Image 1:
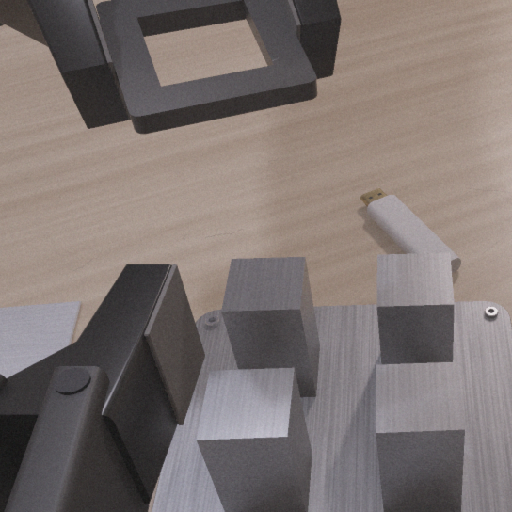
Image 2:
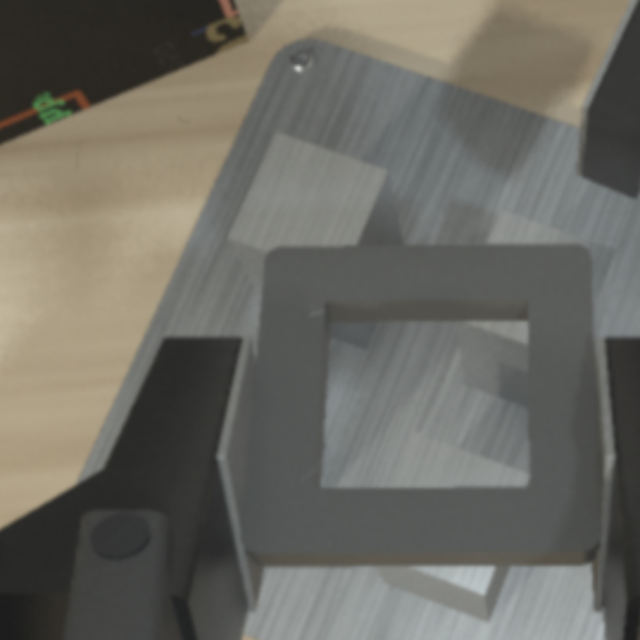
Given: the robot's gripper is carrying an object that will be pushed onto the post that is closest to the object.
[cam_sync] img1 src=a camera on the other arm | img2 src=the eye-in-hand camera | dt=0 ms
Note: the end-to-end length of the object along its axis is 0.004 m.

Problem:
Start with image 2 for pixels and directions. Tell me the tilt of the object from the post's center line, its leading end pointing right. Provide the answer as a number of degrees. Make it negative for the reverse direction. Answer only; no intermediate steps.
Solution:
0.5
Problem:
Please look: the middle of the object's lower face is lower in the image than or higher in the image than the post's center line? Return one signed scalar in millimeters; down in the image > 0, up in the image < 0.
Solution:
1
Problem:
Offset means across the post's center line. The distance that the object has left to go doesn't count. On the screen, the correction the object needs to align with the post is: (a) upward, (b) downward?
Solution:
(a) upward
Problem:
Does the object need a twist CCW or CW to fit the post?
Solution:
It needs a 20.7° twist CW.
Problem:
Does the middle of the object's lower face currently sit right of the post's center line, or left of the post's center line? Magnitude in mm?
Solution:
1 mm right
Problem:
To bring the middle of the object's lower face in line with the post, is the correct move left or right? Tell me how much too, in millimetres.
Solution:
1 mm left
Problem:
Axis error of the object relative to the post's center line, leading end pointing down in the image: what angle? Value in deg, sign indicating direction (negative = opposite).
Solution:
10.2
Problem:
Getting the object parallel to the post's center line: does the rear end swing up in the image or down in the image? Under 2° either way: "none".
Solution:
down
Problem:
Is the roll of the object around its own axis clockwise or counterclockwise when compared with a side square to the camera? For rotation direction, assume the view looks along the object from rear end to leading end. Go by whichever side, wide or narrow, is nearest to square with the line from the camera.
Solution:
clockwise
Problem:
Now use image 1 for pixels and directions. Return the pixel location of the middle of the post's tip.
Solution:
(264, 283)
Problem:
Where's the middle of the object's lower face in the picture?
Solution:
(208, 60)
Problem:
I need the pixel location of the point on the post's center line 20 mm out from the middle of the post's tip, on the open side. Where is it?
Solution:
(249, 217)
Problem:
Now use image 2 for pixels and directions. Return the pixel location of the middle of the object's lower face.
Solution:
(427, 410)
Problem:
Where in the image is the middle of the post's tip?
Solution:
(446, 511)
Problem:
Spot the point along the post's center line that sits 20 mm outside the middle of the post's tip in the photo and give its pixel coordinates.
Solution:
(438, 480)
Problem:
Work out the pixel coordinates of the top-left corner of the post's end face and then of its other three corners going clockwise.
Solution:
(410, 430), (530, 474), (484, 595), (362, 549)
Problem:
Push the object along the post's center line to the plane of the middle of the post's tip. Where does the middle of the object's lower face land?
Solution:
(453, 520)
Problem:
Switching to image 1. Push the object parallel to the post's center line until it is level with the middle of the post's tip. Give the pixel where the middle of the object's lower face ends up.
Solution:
(259, 280)
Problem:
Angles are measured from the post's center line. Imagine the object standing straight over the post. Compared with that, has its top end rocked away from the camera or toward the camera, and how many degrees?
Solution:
Toward the camera, 10.1 degrees.
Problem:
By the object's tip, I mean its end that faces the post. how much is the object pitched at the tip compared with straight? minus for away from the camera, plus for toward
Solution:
-10.1°
